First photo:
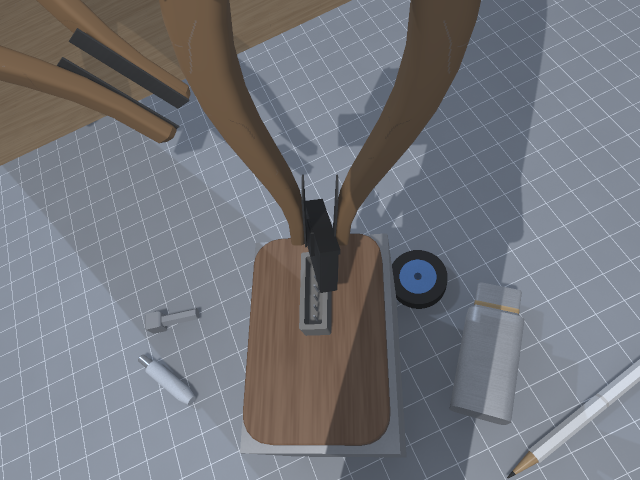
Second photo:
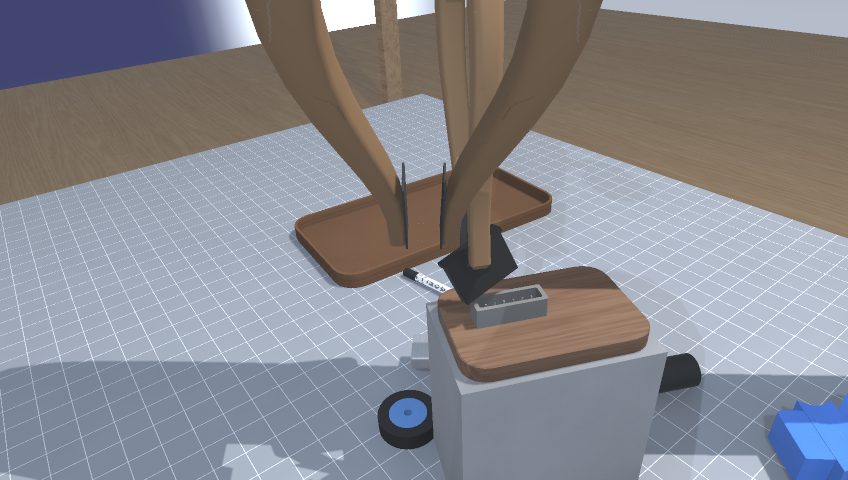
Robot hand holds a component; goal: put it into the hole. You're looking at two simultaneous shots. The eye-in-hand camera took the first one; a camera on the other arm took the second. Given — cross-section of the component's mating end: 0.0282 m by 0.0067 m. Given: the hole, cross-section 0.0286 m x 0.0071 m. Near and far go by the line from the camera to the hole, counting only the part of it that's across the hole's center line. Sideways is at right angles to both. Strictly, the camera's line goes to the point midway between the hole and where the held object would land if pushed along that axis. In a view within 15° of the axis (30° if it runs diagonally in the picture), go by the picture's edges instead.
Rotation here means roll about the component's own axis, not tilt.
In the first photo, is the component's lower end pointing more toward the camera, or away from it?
away
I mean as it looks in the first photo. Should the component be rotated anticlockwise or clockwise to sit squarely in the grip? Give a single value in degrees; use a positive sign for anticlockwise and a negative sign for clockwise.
-12
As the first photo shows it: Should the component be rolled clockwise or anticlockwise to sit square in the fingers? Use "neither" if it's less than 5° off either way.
clockwise
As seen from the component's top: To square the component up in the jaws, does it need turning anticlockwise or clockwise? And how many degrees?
clockwise, 12°
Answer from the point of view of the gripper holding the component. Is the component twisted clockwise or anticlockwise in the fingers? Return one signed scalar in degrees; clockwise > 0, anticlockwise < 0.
-12
